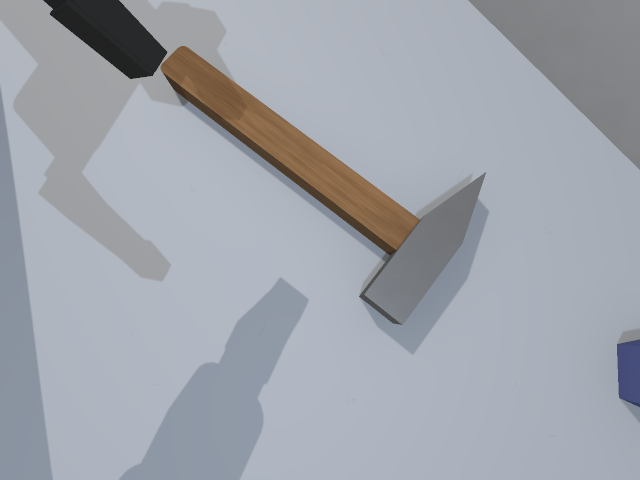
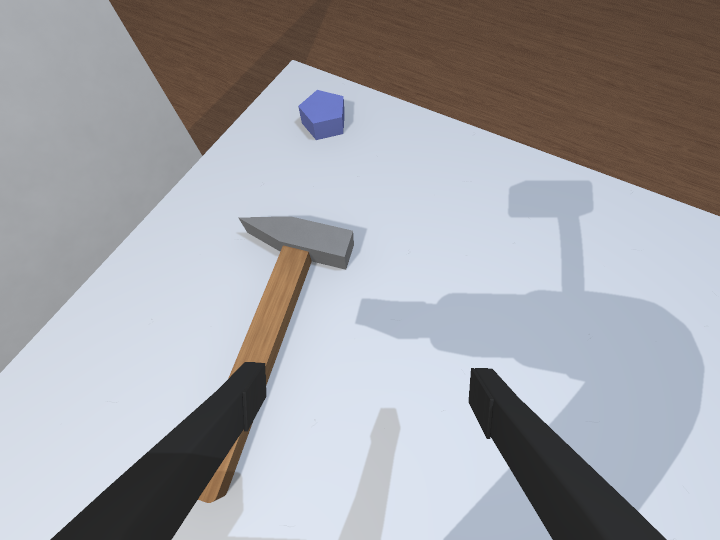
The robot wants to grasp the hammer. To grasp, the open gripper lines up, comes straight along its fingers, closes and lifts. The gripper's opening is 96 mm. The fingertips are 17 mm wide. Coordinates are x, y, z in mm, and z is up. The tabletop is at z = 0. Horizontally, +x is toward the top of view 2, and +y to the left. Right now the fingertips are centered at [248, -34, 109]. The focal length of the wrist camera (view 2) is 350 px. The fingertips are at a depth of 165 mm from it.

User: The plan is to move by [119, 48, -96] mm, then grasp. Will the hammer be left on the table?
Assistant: No.

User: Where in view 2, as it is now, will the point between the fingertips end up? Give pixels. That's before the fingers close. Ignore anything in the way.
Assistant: [309, 252]

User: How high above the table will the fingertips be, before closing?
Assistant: 14 mm

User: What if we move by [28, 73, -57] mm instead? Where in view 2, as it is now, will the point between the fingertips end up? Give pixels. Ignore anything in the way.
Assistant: [255, 348]

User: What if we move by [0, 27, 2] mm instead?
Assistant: [310, 381]

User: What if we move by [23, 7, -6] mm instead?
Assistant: [353, 337]

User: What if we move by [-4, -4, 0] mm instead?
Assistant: [376, 391]

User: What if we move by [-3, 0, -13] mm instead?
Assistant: [367, 391]

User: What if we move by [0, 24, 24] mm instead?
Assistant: [309, 375]

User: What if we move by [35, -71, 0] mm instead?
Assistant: [505, 310]

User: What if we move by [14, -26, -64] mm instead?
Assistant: [407, 372]
